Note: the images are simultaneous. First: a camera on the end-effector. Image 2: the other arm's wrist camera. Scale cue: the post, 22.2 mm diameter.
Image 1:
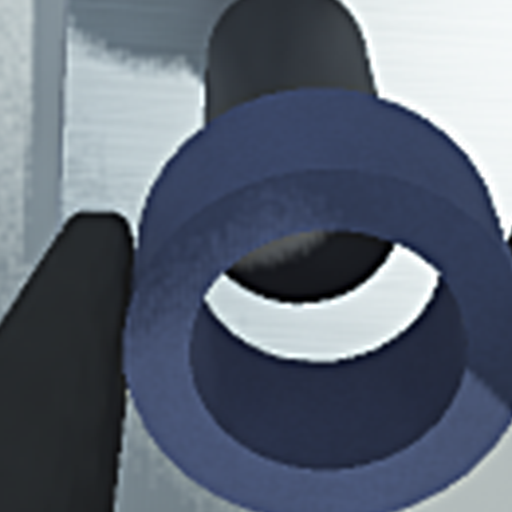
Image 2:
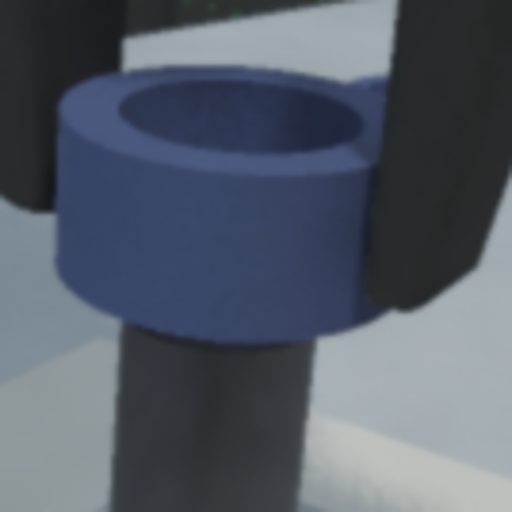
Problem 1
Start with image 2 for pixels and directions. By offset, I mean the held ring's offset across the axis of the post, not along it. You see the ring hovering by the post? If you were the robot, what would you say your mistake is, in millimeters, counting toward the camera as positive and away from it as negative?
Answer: +2.2 mm
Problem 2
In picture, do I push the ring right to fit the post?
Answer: No
